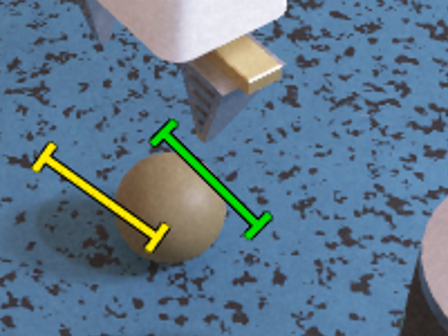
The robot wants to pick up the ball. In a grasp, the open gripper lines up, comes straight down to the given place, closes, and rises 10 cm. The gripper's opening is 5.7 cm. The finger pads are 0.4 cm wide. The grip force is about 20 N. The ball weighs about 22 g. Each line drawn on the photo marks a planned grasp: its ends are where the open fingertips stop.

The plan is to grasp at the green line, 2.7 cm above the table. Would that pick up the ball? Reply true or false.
false
